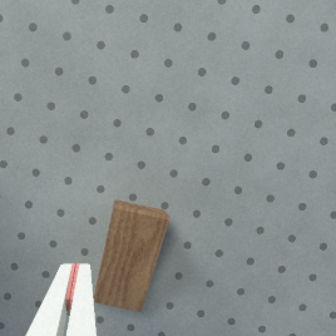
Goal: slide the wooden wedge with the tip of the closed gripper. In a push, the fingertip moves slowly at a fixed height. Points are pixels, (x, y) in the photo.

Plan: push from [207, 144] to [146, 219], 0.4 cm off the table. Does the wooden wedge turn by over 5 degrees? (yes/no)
no
